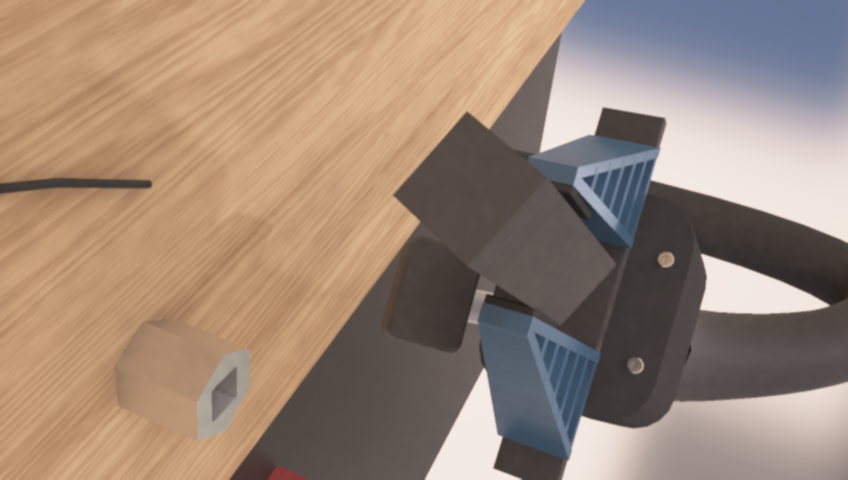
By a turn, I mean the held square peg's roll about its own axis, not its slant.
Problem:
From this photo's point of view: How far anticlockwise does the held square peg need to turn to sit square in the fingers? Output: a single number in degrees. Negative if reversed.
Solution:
+26.2
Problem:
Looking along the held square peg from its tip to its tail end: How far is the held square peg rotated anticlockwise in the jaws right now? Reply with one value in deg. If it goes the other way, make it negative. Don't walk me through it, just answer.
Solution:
-26.2
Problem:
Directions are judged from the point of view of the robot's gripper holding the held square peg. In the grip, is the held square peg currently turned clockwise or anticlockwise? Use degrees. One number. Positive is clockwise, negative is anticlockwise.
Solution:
-26.2
